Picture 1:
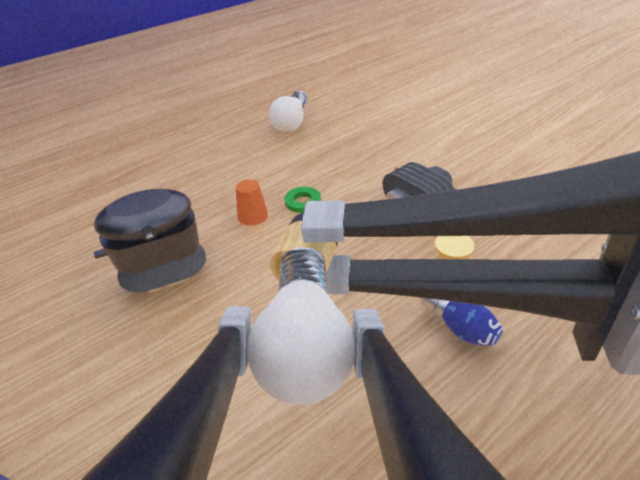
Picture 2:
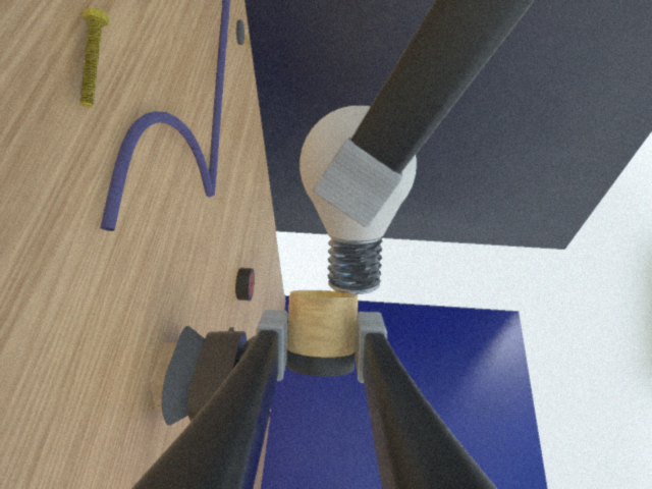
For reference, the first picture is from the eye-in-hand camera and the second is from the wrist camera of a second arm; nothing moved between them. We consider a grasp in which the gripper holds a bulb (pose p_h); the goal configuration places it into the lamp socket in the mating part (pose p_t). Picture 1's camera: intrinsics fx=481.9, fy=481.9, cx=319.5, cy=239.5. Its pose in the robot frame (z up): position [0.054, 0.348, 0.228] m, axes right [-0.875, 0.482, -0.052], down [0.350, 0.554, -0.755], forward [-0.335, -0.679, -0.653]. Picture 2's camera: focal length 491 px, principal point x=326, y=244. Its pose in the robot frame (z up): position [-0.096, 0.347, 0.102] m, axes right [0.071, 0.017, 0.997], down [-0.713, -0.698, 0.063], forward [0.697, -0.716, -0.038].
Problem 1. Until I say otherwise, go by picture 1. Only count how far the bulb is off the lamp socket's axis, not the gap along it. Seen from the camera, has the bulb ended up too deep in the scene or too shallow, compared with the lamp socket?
Too shallow

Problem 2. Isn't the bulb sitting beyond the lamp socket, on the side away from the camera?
No

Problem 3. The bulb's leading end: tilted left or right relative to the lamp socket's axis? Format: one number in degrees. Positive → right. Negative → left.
-16

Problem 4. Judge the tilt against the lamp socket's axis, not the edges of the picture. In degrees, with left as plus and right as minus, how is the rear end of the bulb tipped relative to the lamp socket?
-16°

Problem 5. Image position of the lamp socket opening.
x=296, y=271

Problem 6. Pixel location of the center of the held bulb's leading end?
x=303, y=262

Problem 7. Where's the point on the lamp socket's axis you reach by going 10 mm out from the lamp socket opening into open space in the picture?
x=287, y=290

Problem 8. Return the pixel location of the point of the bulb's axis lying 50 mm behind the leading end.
x=300, y=385

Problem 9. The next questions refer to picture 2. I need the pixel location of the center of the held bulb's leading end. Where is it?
x=353, y=284

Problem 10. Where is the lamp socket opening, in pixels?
x=323, y=293

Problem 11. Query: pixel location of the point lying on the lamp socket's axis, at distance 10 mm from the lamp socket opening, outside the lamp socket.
x=325, y=262

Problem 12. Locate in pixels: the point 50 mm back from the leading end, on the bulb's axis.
x=359, y=120

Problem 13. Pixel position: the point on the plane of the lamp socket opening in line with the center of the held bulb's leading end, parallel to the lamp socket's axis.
x=353, y=296

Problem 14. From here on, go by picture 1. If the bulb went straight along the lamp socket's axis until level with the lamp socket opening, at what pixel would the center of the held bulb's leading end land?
x=306, y=256
